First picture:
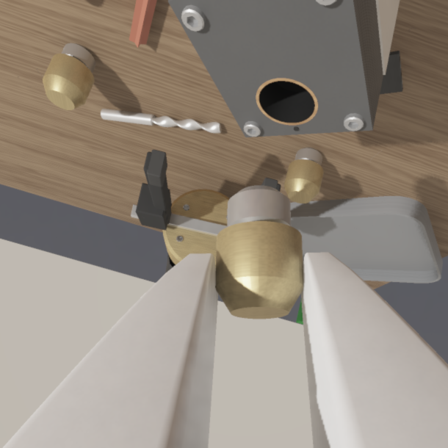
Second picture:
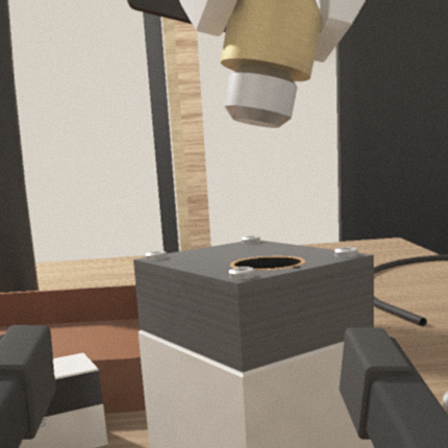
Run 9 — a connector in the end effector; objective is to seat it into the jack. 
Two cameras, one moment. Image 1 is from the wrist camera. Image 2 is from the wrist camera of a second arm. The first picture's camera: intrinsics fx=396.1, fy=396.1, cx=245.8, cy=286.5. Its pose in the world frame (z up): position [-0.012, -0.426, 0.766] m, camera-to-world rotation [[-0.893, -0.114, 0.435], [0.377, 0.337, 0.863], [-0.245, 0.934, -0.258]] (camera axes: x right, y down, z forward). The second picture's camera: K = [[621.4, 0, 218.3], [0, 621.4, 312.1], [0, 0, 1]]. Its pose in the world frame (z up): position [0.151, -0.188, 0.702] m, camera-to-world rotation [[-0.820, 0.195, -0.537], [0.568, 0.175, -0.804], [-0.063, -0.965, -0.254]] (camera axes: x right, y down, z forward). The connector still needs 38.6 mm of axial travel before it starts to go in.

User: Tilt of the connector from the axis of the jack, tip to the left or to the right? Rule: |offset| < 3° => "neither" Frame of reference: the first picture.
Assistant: left
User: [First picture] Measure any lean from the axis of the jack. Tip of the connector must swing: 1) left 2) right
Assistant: 2
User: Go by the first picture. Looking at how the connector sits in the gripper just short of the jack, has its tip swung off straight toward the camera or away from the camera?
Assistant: Its tip has swung 2° away from the camera.
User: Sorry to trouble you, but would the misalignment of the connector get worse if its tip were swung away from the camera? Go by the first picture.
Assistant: Yes
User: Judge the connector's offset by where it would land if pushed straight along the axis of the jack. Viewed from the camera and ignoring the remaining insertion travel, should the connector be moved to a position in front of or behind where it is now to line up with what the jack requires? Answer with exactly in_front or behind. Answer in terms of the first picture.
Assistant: behind
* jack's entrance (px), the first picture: (286, 103)
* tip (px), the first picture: (258, 196)
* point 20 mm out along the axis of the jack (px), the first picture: (273, 153)
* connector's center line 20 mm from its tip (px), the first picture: (259, 258)
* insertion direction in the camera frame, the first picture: [0.25, -0.93, 0.26]
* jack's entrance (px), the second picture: (267, 262)
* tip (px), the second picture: (255, 123)
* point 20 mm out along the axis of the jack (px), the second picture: (264, 191)
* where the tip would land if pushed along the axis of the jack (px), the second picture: (262, 260)
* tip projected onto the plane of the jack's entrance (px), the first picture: (286, 94)
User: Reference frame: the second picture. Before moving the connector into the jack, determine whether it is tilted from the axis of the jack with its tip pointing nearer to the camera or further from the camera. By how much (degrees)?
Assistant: 4° nearer
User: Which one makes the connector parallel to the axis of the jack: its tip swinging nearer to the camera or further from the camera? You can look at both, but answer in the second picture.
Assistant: further
